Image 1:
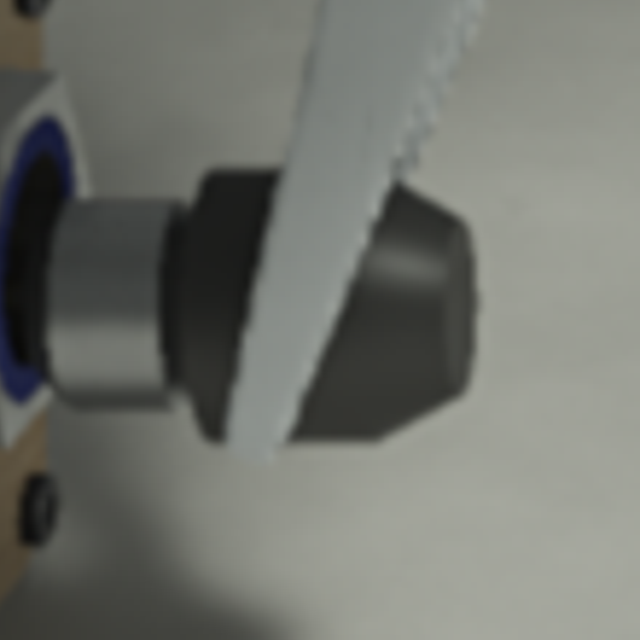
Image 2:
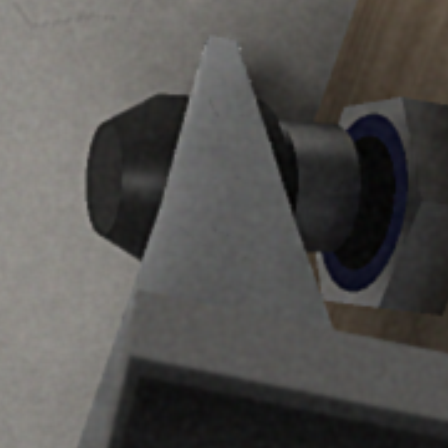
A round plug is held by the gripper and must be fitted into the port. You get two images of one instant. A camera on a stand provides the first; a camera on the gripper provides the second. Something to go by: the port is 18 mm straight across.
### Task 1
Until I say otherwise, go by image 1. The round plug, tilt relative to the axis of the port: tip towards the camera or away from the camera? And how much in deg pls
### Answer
Towards, 2.1 deg
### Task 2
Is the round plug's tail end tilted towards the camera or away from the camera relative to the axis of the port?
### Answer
Away
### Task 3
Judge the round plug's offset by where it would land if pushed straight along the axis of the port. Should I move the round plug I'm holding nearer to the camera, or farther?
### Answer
I should move it nearer.
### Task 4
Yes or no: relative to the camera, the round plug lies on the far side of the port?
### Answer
Yes
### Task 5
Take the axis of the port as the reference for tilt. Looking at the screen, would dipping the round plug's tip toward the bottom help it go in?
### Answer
No
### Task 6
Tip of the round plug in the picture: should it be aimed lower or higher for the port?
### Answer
higher
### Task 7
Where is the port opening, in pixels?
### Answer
(34,259)
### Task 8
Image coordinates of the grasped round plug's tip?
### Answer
(44,304)
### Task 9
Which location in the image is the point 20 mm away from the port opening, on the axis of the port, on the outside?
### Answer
(272,284)
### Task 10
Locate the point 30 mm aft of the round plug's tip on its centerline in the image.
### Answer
(407,307)
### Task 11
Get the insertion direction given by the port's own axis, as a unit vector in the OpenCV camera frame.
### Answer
[-0.95, -0.10, 0.29]
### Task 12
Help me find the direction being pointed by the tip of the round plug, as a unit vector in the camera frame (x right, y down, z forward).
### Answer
[-0.97, -0.01, 0.26]
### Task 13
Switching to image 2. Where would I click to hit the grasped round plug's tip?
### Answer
(344,188)
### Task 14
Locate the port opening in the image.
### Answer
(360,202)
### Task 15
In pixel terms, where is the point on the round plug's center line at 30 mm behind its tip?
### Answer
(135,179)
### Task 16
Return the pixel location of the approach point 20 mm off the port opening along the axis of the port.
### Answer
(220,182)
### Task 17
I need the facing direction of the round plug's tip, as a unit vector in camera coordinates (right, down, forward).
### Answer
[0.95, 0.04, 0.31]
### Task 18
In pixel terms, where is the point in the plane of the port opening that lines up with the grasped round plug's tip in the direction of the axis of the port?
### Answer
(349,189)
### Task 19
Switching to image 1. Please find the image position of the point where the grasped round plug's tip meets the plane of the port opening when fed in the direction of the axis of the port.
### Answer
(35,303)
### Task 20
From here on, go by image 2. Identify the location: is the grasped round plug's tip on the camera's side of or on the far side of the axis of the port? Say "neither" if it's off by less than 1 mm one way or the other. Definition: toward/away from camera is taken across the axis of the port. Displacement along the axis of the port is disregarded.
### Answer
Far side
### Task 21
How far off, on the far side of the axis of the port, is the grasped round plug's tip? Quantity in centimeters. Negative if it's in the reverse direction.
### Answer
0.35
